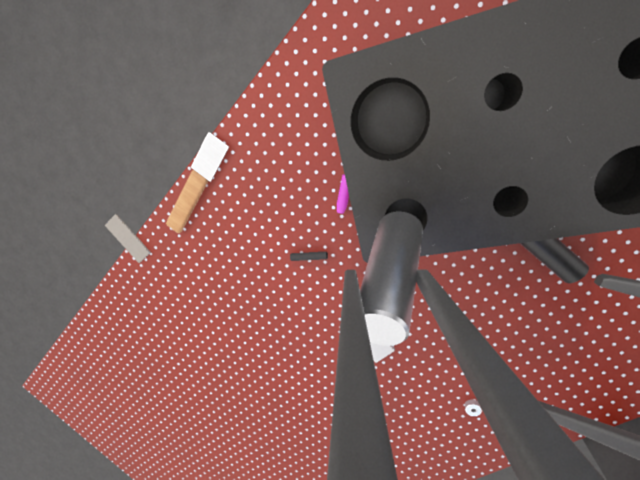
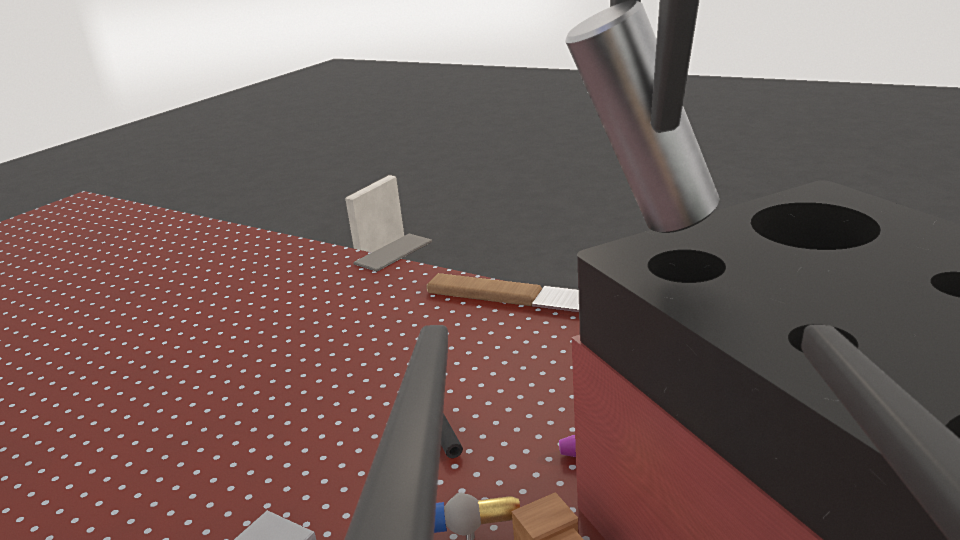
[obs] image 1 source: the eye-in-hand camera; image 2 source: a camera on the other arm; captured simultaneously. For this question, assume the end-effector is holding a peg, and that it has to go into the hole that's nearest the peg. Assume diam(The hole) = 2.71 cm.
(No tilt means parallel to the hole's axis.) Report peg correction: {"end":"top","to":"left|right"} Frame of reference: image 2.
{"end":"top","to":"right"}
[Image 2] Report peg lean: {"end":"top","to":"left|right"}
{"end":"top","to":"left"}
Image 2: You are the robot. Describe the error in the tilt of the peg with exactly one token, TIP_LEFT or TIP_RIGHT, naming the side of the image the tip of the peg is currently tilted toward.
TIP_RIGHT
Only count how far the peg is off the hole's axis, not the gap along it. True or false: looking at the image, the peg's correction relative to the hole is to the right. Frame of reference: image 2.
True
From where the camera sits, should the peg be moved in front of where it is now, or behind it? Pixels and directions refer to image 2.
in front
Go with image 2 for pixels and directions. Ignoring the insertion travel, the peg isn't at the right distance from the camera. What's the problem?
It's too far from the camera.
